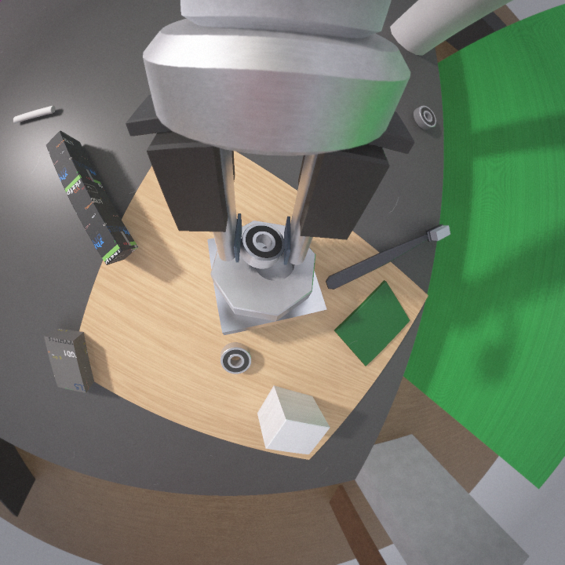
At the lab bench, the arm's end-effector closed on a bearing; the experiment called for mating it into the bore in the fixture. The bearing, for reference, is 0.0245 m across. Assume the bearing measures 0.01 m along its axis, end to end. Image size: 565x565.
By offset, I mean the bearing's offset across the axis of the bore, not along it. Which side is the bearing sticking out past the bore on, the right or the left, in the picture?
left
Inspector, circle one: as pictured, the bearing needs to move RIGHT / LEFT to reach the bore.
Right
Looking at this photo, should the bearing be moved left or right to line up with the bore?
It should be moved right.
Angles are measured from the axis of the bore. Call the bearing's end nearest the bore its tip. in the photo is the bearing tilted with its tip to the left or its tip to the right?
left
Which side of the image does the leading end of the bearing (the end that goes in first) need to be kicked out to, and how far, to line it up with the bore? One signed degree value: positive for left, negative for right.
-12°
